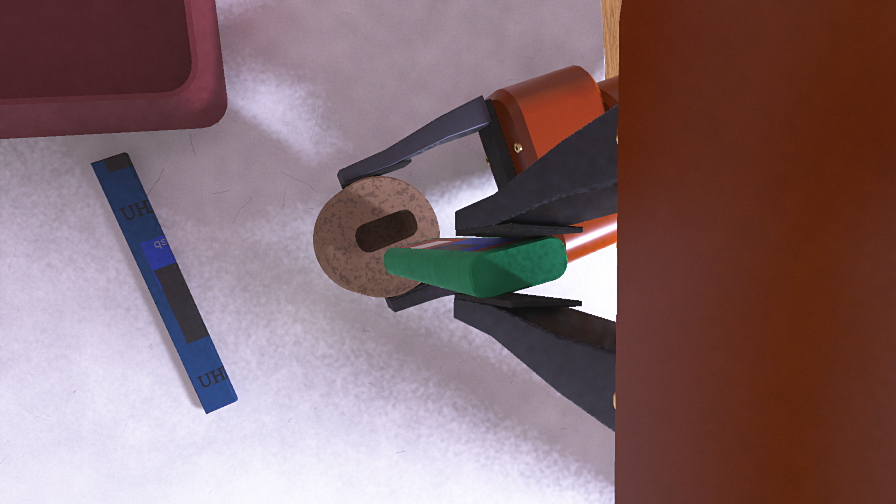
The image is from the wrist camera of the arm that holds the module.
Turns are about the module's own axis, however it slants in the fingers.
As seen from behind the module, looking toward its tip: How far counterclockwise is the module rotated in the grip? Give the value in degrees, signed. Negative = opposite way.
15

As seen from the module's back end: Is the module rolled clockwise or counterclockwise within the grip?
counterclockwise

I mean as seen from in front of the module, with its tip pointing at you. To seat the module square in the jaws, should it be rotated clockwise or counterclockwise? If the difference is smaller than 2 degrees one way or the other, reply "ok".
counterclockwise

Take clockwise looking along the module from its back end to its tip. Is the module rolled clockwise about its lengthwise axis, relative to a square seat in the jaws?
no
